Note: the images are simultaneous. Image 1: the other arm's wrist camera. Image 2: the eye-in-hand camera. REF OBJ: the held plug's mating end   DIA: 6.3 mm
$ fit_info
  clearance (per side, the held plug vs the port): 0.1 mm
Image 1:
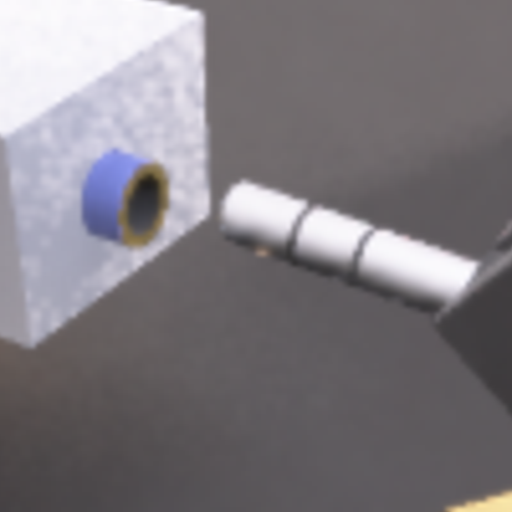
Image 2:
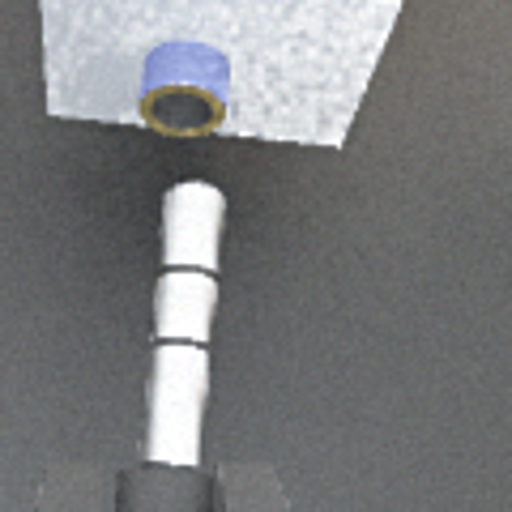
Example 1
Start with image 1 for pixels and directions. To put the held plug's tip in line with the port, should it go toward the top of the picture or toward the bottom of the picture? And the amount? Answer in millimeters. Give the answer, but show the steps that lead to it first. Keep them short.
Tip at [230, 209], port at [144, 205]
Gap along the axis ≈ 9.6 mm
Pushed straight in, it lands at [156, 186]
Its miss has a component of 21.0 px toward the top of the picture
Scale that way ≈ 9.61 px/mm
Offset = 21.0 / 9.61 = 2.2 mm
Answer: 2.2 mm down
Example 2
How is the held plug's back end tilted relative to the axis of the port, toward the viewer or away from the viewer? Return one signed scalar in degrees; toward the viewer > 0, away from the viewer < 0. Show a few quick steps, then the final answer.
Tip at [230, 209]
20 mm back along its center line: [394, 268]
If it were straight, that would be at [393, 258]
The difference has a component of 3.7 px away from the viewer
At about 4.18 px/mm, that's 3.7 / 4.18 = 0.9 mm
Its back end leans asin(0.9 / 20) = 3° that way, so its tip points toward the viewer
Answer: -3
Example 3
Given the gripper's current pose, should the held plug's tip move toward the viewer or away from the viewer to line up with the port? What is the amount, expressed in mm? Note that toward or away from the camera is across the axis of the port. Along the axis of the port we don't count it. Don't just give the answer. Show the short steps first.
Image 1: tip at [230, 209], port at [144, 205]
Image 2: tip at [195, 191], port at [182, 111]
Let g be the gap along the axis, d the offset away from image 1's camera, and s the offset downward in image 1
s ≈ -2.2 mm
In image 1 it looks 8.8 mm out along the axis: 0.84 g + 0.54 d = 8.8
In image 2 it looks 2.3 mm across the axis (right is positive): 0.82 d - 0.57 s = 2.3
Solving: g = 9.7 mm, d = 1.3 mm
Answer: 1.3 mm toward
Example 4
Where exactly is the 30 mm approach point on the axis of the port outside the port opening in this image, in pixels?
[385, 279]
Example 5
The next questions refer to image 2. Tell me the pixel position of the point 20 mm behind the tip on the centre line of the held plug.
[177, 380]
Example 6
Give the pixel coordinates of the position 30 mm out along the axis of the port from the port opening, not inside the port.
[151, 381]
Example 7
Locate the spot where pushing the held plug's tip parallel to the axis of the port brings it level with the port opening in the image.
[204, 107]
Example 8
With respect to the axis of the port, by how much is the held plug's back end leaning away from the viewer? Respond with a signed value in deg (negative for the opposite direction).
3
